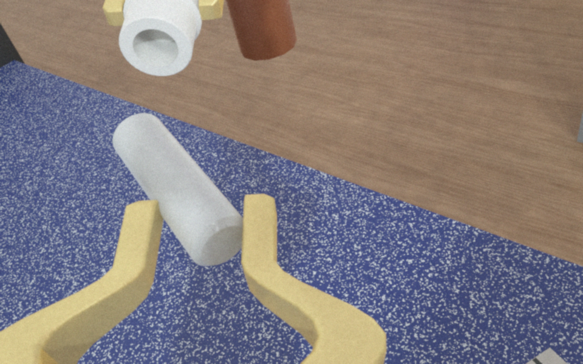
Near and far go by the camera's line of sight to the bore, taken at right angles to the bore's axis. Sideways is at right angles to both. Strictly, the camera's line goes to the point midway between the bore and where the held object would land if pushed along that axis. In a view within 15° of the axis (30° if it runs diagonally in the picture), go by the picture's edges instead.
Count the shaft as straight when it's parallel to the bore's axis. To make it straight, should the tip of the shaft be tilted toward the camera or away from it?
The tip should be tilted 19° toward the camera.
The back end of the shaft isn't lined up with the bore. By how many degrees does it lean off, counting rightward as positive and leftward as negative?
+29°
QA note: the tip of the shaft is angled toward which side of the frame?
Left
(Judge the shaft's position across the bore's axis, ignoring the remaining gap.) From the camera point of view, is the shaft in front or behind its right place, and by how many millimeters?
In front, 1.3 mm
